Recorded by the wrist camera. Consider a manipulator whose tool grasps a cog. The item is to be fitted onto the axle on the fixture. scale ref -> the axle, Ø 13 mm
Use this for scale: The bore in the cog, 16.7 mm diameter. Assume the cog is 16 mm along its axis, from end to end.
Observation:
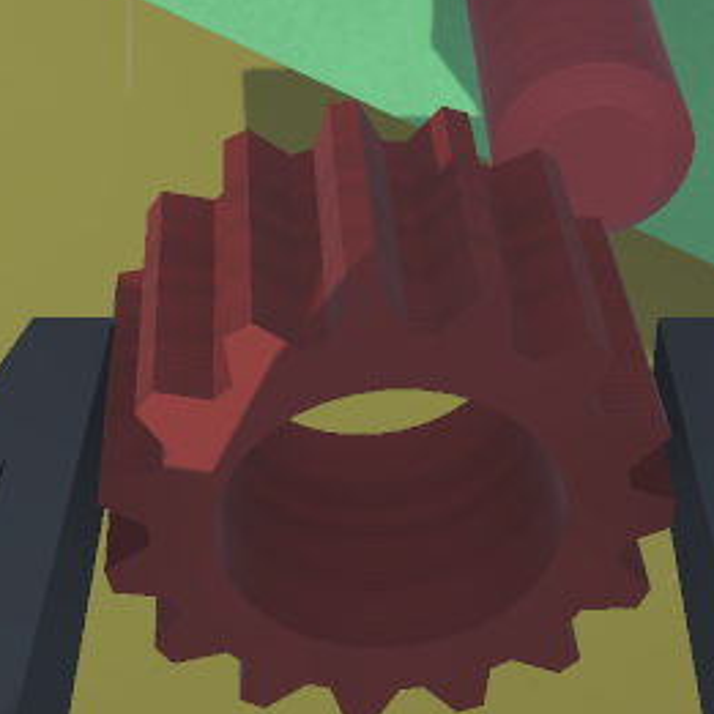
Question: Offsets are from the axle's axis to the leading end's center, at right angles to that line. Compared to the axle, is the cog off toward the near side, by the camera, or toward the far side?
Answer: Toward the near side, 2.8 mm.
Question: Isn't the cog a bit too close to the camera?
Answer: Yes
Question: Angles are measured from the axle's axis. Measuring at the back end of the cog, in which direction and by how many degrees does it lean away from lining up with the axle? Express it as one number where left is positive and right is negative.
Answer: -2°
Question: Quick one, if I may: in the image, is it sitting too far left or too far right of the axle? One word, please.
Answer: left
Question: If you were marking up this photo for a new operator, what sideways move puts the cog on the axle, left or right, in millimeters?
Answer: Right, 14.5 mm
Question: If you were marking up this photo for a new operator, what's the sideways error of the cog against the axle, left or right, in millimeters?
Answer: Left, 14.5 mm
